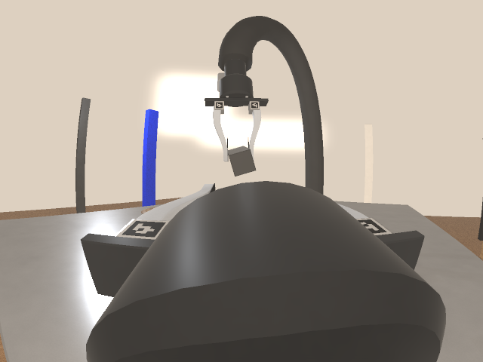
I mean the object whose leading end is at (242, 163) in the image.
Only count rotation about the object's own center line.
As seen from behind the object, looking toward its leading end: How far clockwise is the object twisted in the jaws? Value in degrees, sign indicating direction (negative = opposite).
16
